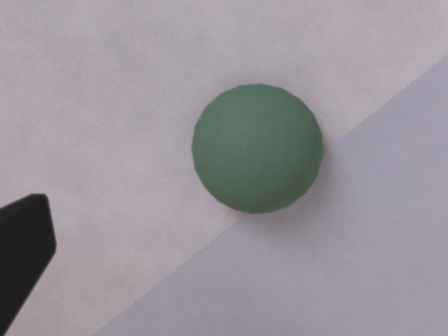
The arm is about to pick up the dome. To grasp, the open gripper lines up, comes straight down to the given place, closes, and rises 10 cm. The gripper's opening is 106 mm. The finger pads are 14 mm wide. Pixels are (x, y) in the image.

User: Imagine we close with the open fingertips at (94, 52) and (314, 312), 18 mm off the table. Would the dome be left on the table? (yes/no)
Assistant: yes
